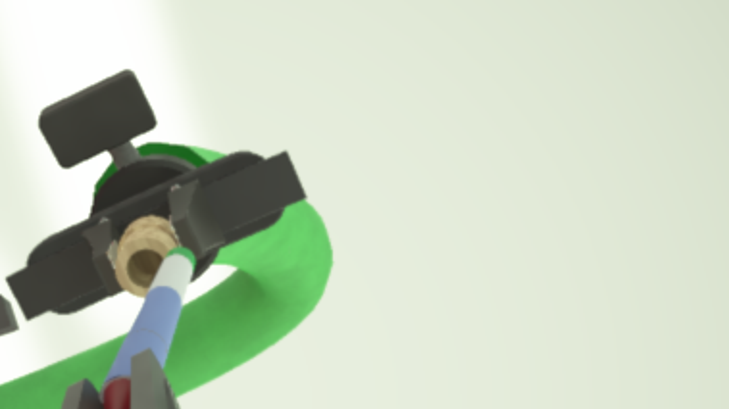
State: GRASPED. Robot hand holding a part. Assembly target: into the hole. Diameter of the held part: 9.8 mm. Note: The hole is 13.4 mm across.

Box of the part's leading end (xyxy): [168, 249, 192, 272]

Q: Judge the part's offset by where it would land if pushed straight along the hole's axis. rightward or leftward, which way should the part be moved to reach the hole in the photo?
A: leftward

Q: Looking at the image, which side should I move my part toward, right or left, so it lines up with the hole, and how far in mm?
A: Left, 11.3 mm

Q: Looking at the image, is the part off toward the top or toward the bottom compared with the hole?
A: It's off toward the top of the image.
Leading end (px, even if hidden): (180, 260)

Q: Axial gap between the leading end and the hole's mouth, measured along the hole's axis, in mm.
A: Hard to tell when looking along the axis: probably 0 to 13 mm. A look from the side would settle it.

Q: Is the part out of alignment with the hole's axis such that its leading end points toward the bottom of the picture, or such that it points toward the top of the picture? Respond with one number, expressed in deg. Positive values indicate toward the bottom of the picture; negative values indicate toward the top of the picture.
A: -3

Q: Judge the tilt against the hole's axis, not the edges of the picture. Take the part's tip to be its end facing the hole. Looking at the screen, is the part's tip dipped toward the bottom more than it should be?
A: No
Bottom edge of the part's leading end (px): (180, 272)

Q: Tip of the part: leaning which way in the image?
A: Right

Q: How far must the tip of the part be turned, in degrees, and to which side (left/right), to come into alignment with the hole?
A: 5 degrees, left
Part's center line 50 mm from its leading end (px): (164, 300)
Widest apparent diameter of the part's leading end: 24 px
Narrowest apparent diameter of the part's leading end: 23 px
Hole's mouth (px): (146, 268)
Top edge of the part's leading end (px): (180, 249)
